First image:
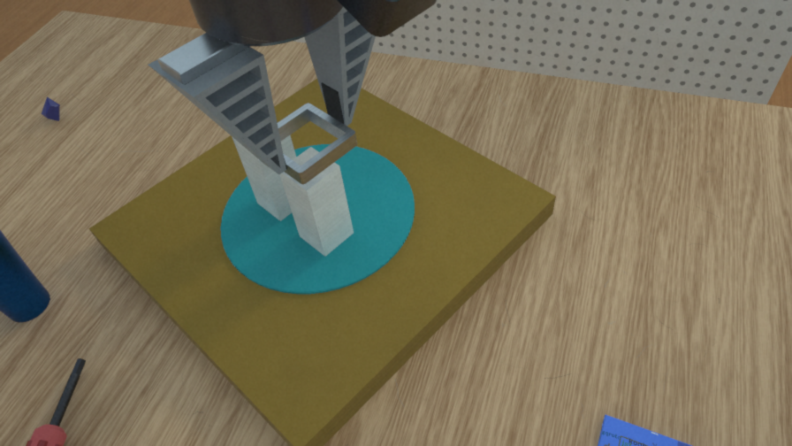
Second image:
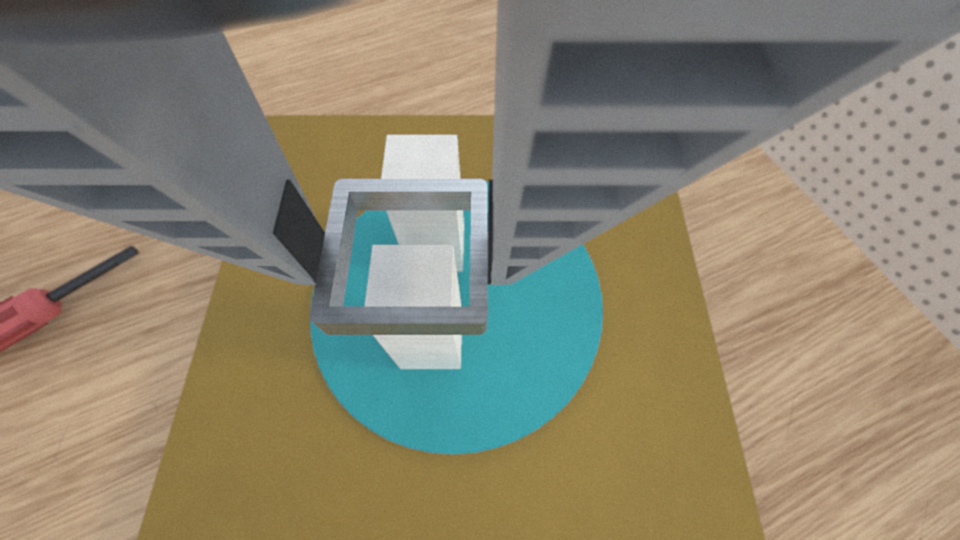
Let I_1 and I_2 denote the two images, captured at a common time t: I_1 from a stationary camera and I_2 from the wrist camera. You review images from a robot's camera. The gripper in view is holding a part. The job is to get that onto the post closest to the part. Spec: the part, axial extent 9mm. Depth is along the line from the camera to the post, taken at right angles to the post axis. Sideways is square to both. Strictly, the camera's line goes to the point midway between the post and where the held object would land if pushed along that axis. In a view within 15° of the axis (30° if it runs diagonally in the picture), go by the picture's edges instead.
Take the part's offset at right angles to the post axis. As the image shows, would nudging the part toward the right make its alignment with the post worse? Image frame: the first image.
Yes

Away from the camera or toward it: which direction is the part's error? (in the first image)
Away from the camera.

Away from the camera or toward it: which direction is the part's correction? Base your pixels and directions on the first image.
Toward the camera.
